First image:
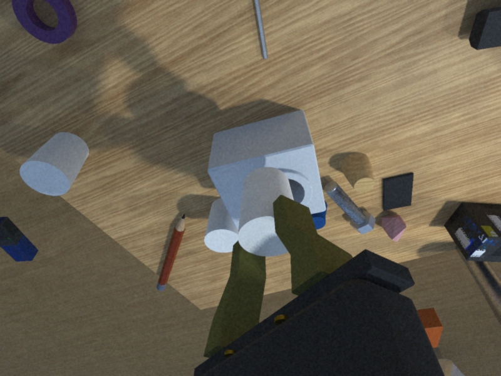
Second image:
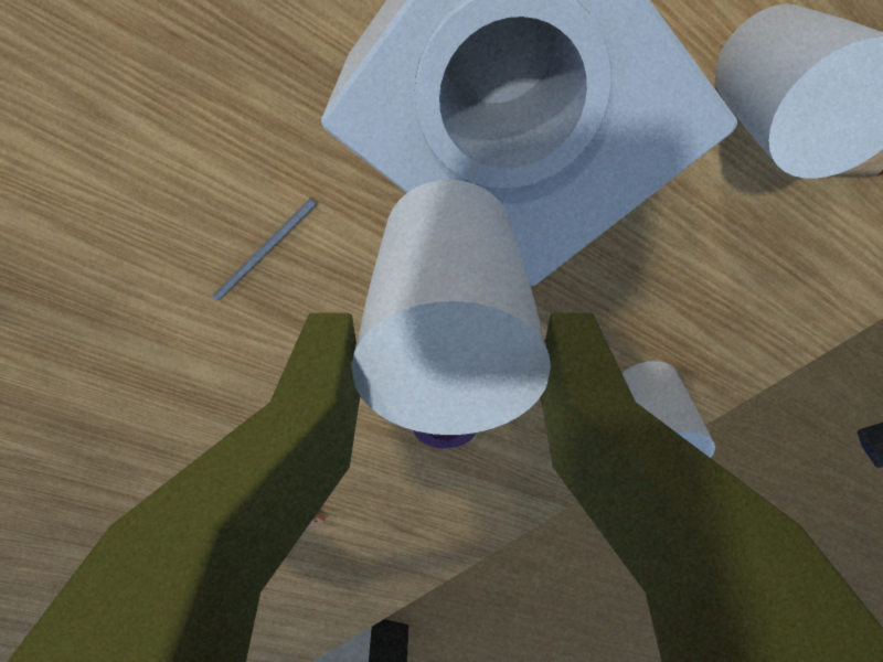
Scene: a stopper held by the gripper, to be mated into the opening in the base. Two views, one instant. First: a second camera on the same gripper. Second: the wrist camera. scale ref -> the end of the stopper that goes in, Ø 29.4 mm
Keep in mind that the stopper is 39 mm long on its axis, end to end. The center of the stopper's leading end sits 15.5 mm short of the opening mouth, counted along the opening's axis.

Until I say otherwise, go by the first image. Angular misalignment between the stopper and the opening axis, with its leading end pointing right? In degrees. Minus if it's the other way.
0
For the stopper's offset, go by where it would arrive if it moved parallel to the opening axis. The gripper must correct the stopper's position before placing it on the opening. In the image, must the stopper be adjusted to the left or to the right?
To the right
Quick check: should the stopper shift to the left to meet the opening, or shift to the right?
It should shift to the right.
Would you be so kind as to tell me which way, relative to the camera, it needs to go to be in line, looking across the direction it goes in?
Away from the camera
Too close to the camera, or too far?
Too close.
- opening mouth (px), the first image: (282, 195)
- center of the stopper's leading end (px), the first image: (266, 184)
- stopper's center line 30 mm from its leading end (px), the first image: (268, 223)
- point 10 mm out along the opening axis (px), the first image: (283, 205)
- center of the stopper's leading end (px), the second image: (448, 237)
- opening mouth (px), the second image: (512, 99)
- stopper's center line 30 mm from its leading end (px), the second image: (450, 335)
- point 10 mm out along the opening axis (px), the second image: (517, 119)
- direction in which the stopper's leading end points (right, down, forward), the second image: [0.00, -0.69, 0.73]
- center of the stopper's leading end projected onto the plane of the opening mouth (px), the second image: (447, 200)
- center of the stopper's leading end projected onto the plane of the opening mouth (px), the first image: (265, 168)
